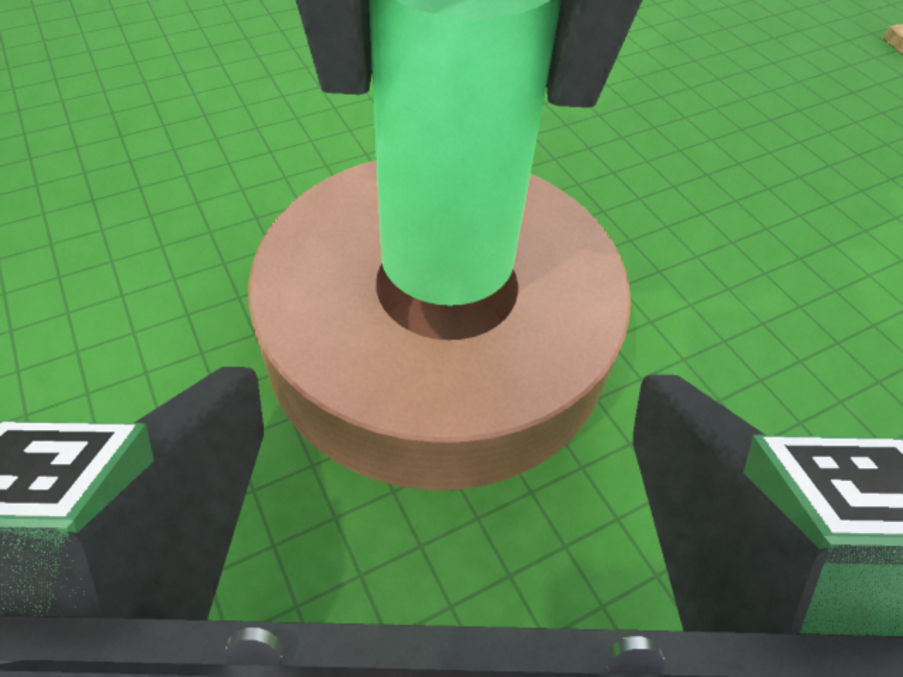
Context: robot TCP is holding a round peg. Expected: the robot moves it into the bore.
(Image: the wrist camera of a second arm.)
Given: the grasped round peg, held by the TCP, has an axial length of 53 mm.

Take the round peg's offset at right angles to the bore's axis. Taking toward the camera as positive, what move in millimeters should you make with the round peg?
3.0 mm
